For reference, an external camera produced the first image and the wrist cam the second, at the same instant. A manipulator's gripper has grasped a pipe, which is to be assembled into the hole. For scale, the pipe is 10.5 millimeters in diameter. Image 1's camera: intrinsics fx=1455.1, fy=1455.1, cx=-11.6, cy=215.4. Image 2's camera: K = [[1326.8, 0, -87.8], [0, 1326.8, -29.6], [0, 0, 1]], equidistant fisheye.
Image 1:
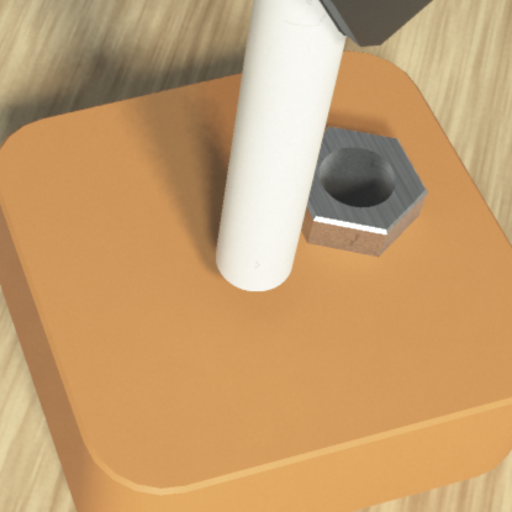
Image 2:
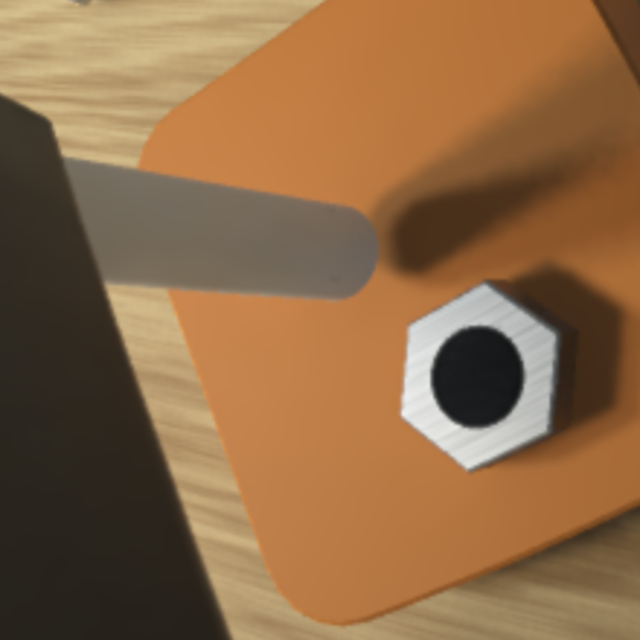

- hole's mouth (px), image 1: x=357, y=177
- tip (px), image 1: x=254, y=258
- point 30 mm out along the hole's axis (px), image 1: x=402, y=34
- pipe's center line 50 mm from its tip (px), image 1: x=299, y=20
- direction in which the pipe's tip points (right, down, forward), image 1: [0.05, 0.54, 0.84]
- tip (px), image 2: x=337, y=252
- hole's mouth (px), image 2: x=476, y=377
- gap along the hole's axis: 0 mm
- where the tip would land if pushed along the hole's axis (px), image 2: x=339, y=253
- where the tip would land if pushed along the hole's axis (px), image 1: x=253, y=260
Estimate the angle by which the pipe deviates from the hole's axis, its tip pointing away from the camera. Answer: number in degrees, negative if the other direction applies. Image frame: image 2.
-3
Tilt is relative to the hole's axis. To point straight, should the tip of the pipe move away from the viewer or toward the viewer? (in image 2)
away
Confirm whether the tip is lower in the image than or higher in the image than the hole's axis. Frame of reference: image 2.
higher
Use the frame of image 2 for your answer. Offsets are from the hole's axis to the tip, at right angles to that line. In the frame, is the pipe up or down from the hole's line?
It's up from the line in the frame.
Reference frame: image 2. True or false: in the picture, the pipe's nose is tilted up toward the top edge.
False
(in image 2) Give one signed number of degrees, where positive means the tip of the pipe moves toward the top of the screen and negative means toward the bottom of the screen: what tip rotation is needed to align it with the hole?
2
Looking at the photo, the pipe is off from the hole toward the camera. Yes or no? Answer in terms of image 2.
No
